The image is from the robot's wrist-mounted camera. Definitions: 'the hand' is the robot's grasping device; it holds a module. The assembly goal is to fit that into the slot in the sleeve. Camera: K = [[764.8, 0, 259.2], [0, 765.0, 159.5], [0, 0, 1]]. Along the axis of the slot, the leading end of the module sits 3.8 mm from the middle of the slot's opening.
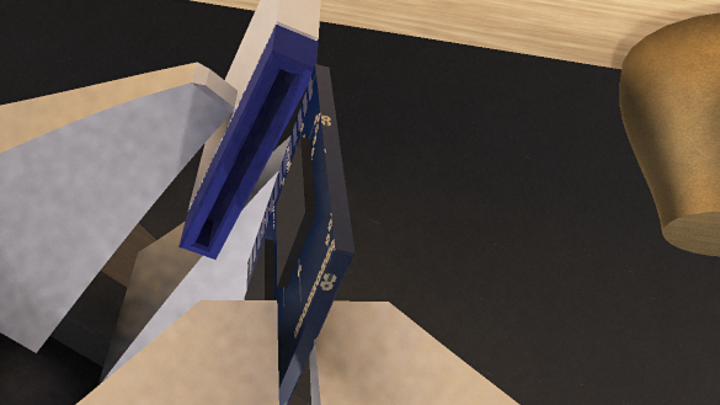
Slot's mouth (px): [240, 168]
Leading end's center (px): [284, 172]
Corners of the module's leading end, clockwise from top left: [315, 63], [329, 66], [259, 264], [247, 261]
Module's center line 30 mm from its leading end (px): [290, 370]
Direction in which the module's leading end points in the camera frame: [0.01, -0.57, 0.82]
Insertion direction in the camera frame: [0.09, -0.59, 0.80]
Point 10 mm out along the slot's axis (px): [231, 219]
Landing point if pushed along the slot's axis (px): [286, 154]

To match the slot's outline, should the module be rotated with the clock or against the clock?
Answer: with

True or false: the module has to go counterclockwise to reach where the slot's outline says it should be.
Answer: False.

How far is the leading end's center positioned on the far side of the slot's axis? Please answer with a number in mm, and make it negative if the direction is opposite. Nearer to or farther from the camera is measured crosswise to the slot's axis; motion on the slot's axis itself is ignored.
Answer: -3

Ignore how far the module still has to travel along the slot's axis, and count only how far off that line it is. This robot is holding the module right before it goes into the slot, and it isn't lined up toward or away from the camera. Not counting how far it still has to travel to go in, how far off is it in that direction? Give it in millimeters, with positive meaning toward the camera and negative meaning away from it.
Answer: +3 mm

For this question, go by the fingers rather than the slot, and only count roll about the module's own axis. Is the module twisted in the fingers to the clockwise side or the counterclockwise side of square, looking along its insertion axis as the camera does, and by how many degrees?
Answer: the clockwise side, 15 degrees

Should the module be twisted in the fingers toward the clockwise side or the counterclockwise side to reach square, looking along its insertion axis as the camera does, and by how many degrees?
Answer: the counterclockwise side, 15 degrees

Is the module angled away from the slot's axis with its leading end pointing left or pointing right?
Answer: Left

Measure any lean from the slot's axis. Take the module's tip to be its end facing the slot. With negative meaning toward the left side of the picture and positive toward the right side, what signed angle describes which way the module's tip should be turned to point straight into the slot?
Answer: +4°

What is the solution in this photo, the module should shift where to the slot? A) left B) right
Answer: A

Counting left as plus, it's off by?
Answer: -5 mm

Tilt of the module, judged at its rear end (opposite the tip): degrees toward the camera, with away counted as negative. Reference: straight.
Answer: 3°
